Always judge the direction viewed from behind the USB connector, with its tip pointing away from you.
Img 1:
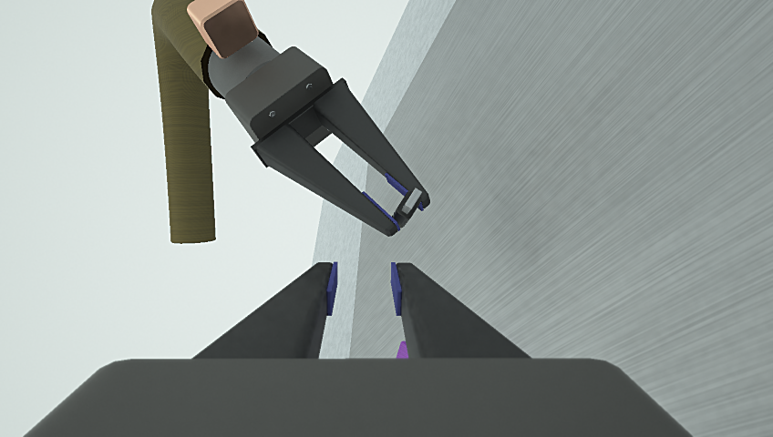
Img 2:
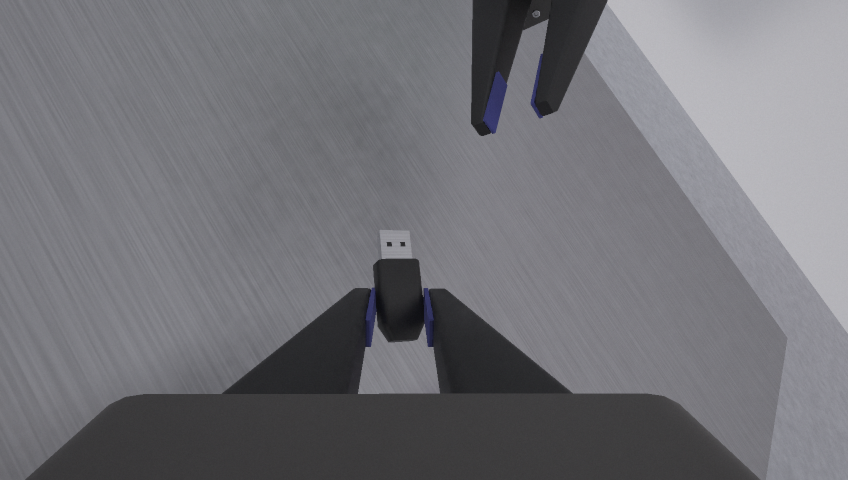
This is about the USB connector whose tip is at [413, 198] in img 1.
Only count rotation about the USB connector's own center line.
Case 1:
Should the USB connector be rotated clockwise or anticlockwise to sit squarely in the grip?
Anticlockwise
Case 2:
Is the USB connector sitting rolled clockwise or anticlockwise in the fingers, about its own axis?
Clockwise
